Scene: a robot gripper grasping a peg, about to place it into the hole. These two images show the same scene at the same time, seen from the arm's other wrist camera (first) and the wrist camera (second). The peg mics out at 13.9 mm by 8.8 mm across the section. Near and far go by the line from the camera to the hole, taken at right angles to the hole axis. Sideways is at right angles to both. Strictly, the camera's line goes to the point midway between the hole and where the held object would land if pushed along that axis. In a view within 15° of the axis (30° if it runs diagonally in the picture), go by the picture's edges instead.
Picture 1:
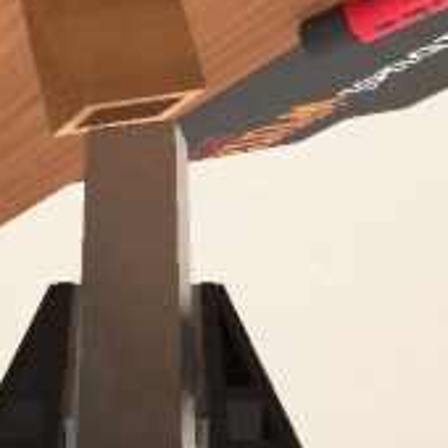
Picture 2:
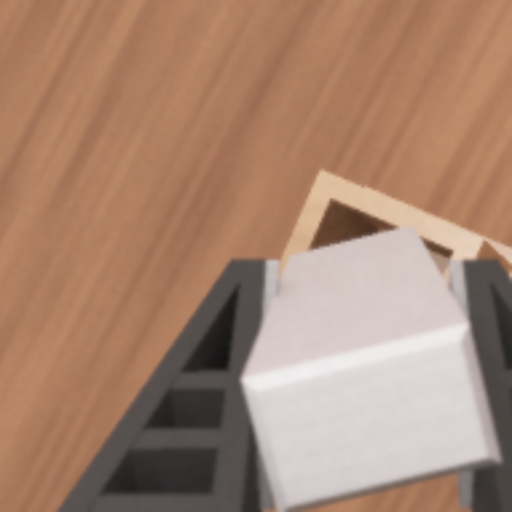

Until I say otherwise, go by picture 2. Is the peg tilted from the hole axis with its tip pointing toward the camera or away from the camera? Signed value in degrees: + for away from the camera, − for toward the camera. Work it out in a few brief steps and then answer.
Tip at (361, 278)
50 mm back along its center line: (368, 363)
If it were straight, that would be at (195, 202)
The difference has a component of 211.5 px toward the camera
At about 12.88 px/mm, that's 211.5 / 12.88 = 16.4 mm
Its tail end leans asin(16.4 / 50) = 19° that way, so its tip points away from the camera
Answer: +19
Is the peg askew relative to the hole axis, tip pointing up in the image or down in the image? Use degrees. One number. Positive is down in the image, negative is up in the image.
-6
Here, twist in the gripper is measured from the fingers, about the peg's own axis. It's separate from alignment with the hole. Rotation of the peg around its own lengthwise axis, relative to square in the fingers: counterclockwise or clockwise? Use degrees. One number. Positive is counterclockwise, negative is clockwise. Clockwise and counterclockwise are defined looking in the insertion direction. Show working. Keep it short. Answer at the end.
Across its tip, its midline runs from (306, 292) to (415, 265)
Square in the fingers, that would run from (304, 278) to (417, 278)
So it's rolled about 14° counterclockwise
Answer: +14
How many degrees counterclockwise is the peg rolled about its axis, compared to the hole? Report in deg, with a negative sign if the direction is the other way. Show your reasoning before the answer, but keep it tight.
Across its tip, its midline runs from (306, 292) to (415, 265)
Matched to the hole, that would run from (309, 256) to (412, 300)
So it's rolled about 37° counterclockwise
Answer: +37
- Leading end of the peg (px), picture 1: (137, 134)
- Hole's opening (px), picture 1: (129, 112)
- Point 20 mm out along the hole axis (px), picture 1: (162, 240)
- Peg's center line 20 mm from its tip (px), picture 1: (137, 263)
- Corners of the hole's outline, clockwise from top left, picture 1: (71, 130), (96, 109), (186, 95), (158, 116)
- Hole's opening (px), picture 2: (372, 267)
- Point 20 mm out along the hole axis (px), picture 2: (325, 242)
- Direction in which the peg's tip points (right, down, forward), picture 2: [-0.04, -0.19, 0.98]
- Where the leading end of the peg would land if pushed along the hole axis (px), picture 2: (369, 282)
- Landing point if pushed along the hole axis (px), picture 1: (131, 109)
